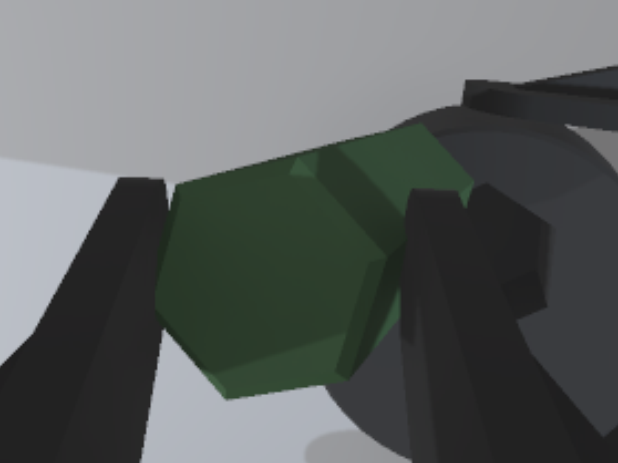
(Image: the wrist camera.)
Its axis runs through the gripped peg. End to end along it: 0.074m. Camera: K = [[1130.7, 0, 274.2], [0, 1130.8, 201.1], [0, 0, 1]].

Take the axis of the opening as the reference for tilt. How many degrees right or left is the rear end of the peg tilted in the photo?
8° left.

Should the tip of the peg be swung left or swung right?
It should be swung left.

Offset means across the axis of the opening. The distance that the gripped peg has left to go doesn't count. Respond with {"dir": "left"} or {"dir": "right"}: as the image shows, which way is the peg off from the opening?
{"dir": "left"}

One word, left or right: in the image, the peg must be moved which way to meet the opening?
right

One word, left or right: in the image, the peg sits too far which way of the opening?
left

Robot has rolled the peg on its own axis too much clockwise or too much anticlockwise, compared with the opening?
clockwise

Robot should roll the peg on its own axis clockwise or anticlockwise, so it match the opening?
anticlockwise

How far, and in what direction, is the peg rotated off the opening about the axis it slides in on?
13 degrees clockwise

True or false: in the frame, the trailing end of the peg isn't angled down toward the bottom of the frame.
True

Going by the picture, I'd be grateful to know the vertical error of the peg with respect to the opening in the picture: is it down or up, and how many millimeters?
Up, 10.3 mm

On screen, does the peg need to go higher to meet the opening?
No
